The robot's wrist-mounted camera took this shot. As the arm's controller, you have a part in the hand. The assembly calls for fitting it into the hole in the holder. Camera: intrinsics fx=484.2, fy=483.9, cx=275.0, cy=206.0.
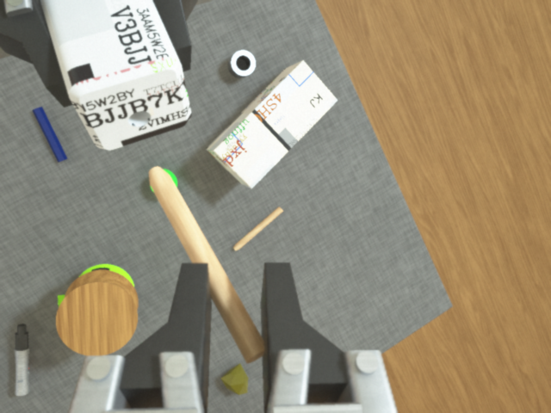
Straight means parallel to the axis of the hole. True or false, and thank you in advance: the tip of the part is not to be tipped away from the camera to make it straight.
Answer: True
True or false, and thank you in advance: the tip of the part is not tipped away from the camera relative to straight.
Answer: False
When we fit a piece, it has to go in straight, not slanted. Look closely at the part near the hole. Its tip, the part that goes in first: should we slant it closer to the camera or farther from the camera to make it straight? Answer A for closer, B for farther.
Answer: A
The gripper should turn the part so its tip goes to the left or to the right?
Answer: So the tip goes to the right.
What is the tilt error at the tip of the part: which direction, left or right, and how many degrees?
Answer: Left, 7°
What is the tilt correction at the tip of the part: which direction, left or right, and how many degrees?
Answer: Right, 7°
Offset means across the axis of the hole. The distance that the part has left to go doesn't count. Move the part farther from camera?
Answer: Yes
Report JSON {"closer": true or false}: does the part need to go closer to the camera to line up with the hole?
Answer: {"closer": false}
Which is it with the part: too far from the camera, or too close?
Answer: Too close to the camera, 1.0 mm.
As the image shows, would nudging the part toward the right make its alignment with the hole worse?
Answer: No
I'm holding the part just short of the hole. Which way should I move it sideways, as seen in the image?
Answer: Right.
